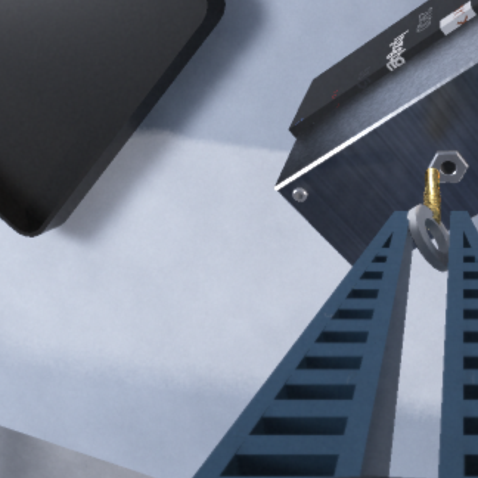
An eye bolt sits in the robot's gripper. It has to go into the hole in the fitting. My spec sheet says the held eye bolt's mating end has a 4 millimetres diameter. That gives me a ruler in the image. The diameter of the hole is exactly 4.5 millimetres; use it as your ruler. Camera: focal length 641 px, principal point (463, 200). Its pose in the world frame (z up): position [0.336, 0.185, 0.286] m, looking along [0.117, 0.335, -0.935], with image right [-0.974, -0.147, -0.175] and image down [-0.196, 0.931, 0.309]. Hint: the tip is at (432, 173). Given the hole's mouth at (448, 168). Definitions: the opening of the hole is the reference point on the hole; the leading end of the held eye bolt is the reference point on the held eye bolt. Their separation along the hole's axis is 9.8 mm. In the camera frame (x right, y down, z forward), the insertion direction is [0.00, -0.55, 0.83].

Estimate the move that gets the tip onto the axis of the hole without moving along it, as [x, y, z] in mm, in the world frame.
[-4.3, 3.4, -1.8]
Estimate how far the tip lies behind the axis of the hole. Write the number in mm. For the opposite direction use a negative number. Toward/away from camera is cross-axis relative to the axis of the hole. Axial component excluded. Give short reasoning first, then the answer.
Tip at (432, 173), hole at (448, 168)
Gap along the axis ≈ 9.8 mm
Pushed straight in, it lands at (433, 155)
Its miss has a component of 12.1 px toward the viewer
Scale that way ≈ 3.12 px/mm
Offset = 12.1 / 3.12 = 3.9 mm
=> -3.9
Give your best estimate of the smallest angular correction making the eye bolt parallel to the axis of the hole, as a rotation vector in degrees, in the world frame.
[0, 2, -1]
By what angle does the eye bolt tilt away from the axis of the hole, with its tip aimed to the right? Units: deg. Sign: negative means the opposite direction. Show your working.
Tip at (432, 173)
30 mm back along its center line: (432, 243)
If it were straight, that would be at (426, 243)
The difference has a component of 5.1 px to the right
At about 4.46 px/mm, that's 5.1 / 4.46 = 1.1 mm
Its rear end leans asin(1.1 / 30) = 2° that way, so its tip points to the left
=> -2
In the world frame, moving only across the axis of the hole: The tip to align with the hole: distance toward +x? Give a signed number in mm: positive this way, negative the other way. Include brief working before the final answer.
Move to the right ≈ 4.3 mm, along [-0.98, -0.08, -0.19]
Move away from the viewer ≈ 3.9 mm, along [-0.03, 0.97, -0.25]
x: 4.3 × -0.98 + 3.9 × -0.03 = -4.3 mm
=> -4.3
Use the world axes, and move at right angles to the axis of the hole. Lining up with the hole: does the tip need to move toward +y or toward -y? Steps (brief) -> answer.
Move to the right ≈ 4.3 mm, along [-0.98, -0.08, -0.19]
Move away from the viewer ≈ 3.9 mm, along [-0.03, 0.97, -0.25]
y: 4.3 × -0.08 + 3.9 × 0.97 = 3.4 mm
=> +y
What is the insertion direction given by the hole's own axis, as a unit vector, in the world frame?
[0.21, -0.24, -0.95]
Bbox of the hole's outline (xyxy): [440, 161, 456, 175]
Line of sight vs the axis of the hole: 31 deg
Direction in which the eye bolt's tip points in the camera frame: [-0.04, -0.55, 0.83]
